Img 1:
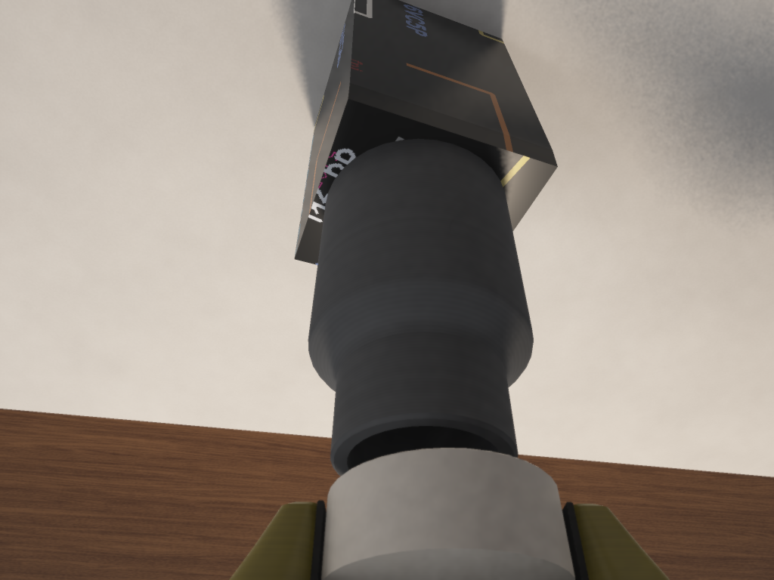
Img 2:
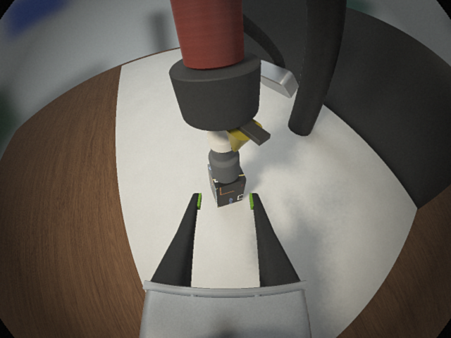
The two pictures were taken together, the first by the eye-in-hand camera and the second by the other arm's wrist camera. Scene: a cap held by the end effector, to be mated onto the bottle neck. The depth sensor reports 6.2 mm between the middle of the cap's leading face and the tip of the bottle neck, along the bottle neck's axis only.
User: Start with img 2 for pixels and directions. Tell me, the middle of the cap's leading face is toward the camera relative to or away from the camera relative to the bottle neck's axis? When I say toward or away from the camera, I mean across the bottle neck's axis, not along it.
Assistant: Toward
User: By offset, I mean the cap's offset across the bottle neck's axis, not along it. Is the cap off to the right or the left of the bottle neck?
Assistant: It's off to the right.
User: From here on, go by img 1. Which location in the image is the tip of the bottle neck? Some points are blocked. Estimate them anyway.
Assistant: (423, 464)
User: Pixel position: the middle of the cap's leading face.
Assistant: (441, 500)
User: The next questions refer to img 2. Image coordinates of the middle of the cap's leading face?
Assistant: (223, 141)
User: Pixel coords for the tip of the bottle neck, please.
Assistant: (222, 143)
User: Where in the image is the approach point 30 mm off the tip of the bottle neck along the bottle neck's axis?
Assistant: (219, 125)
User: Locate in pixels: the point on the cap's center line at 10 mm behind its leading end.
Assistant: (222, 135)
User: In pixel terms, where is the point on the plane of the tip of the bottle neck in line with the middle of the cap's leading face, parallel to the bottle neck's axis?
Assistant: (223, 144)
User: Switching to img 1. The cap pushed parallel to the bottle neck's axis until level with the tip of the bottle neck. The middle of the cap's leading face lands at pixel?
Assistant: (439, 463)
